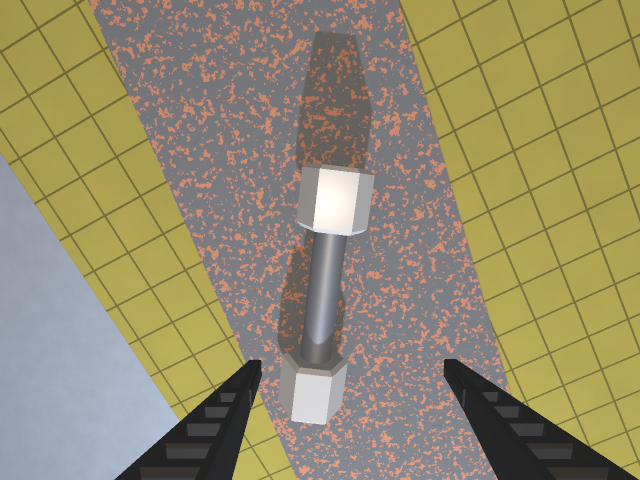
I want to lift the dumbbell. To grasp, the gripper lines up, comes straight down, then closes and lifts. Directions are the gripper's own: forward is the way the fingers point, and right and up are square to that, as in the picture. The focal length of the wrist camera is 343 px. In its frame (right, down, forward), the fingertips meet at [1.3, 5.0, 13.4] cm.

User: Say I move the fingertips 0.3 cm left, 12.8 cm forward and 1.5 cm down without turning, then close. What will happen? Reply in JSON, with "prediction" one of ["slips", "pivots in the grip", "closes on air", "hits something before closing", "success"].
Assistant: {"prediction": "success"}

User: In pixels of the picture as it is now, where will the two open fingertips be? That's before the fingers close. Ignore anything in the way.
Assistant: [289, 293] and [382, 292]

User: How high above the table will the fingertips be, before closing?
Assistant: 1.7 cm
